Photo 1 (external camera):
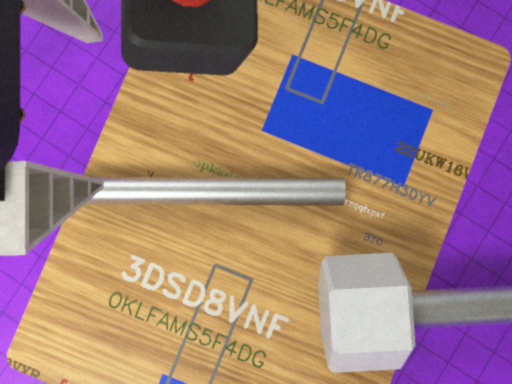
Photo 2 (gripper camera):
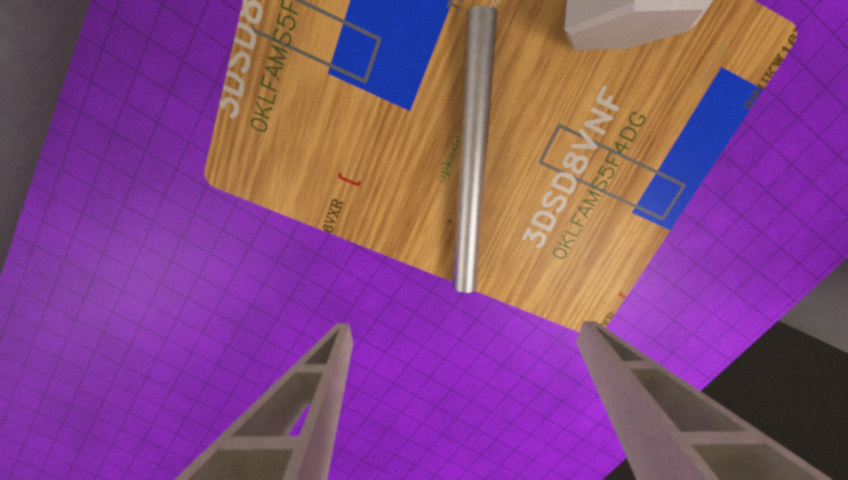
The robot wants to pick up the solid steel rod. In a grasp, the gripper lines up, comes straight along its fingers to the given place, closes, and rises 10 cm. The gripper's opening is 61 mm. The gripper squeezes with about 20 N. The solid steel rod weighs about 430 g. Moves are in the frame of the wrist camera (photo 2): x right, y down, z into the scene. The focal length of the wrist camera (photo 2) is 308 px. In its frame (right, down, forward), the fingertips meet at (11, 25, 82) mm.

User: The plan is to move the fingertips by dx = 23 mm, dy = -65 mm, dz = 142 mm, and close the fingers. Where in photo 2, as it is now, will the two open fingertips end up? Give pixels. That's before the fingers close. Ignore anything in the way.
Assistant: (429, 185) and (512, 184)

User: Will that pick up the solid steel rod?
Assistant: Yes

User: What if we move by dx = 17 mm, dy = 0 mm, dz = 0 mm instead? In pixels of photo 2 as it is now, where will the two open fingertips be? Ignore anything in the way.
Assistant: (415, 333) and (643, 331)

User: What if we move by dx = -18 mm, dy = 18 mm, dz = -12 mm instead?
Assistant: (256, 431) and (525, 428)

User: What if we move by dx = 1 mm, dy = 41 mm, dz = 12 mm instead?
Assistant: (363, 456) and (562, 454)

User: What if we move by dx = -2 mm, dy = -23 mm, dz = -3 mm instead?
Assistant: (340, 246) and (576, 244)
